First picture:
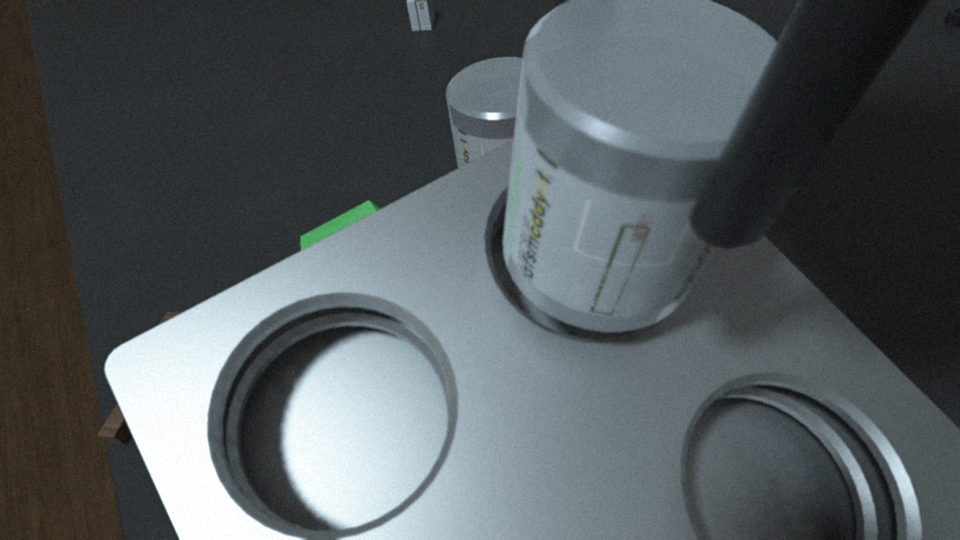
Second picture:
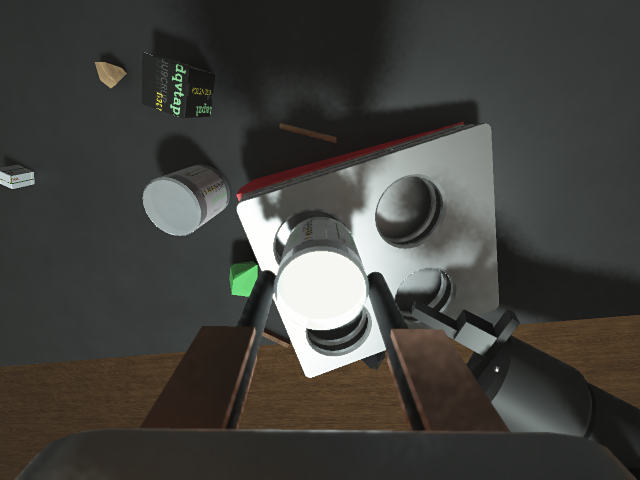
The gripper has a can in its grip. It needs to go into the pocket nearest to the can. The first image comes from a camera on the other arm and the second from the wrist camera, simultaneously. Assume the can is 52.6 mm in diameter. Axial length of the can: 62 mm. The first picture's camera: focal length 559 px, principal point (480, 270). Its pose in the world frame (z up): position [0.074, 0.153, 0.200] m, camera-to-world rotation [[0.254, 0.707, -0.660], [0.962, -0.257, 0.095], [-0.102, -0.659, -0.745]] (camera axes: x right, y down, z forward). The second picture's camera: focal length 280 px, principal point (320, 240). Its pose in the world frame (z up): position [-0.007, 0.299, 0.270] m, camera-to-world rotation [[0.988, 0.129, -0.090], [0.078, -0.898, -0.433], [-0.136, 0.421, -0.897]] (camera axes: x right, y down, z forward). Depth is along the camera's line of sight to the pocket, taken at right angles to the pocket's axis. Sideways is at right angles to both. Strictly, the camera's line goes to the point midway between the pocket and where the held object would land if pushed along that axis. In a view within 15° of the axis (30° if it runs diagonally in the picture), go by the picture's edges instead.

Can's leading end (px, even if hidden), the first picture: (596, 253)
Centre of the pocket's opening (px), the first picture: (586, 245)
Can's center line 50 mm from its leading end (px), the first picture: (644, 107)
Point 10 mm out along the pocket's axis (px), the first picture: (596, 227)
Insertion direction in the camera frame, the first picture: [-0.09, 0.44, 0.89]
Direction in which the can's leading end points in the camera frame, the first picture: [-0.03, 0.58, 0.81]
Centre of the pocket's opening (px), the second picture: (312, 246)
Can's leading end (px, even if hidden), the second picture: (320, 249)
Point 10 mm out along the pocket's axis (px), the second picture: (314, 251)
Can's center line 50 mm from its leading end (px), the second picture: (321, 281)
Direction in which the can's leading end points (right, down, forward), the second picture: [-0.01, -0.34, 0.94]
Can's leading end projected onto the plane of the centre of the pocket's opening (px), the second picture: (319, 247)
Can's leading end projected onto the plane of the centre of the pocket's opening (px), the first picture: (591, 261)

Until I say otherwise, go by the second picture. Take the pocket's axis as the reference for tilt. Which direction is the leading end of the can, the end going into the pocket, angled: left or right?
right

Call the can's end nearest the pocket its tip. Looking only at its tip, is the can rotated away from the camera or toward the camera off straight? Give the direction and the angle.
Away from the camera, 4°

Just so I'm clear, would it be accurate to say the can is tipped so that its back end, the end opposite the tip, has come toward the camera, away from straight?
Yes

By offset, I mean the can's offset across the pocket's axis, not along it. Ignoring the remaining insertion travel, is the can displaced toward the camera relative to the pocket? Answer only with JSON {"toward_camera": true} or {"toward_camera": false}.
{"toward_camera": false}

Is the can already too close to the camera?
No

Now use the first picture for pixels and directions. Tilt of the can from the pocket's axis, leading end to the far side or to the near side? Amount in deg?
Near side, 6°

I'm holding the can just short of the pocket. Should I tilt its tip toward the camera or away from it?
Away from the camera.

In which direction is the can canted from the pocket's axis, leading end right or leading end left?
Right

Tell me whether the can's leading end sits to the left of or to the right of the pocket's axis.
Right
